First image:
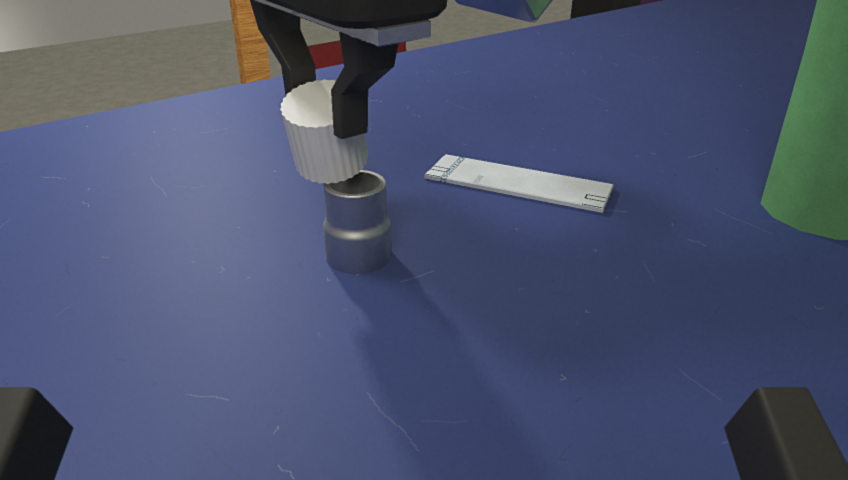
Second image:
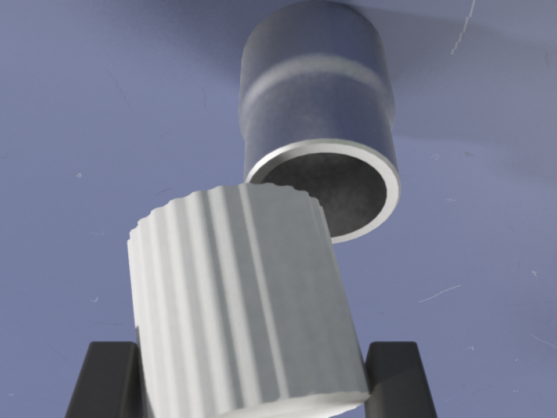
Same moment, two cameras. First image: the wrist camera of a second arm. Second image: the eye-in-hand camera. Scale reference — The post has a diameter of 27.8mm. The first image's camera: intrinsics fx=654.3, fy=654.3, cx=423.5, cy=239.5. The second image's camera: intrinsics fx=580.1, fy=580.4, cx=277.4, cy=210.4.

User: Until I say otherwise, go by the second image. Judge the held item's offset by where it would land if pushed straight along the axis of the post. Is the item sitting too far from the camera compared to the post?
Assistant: Yes
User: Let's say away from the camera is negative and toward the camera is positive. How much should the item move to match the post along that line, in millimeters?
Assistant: +2.0 mm
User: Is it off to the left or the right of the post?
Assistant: left
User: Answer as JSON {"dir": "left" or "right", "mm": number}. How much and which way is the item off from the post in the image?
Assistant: {"dir": "left", "mm": 16.2}
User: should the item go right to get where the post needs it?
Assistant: yes
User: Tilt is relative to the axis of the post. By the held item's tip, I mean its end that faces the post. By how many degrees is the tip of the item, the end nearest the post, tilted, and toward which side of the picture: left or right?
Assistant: 12° to the left
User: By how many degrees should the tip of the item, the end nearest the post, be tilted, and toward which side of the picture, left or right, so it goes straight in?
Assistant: 12° to the right
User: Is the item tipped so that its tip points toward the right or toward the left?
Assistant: Its tip points toward the left.
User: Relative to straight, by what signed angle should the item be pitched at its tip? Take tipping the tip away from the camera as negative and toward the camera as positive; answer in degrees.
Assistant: -13°
